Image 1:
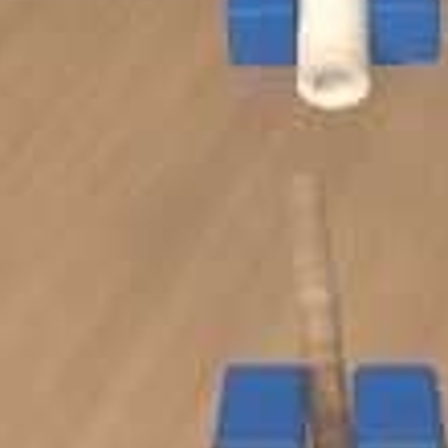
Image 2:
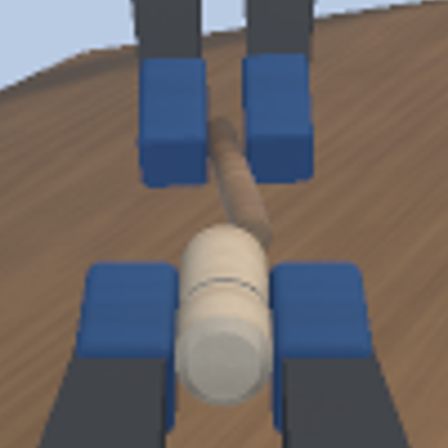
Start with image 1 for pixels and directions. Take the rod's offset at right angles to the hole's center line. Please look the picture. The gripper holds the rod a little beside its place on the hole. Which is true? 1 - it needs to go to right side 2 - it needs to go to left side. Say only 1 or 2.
1
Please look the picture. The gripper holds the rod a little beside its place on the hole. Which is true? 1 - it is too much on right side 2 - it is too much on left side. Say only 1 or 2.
2
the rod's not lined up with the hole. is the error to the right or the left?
to the left
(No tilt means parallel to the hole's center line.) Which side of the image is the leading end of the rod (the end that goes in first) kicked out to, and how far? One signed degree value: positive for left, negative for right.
5°
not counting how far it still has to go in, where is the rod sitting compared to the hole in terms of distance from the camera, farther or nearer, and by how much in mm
farther, 1.8 mm
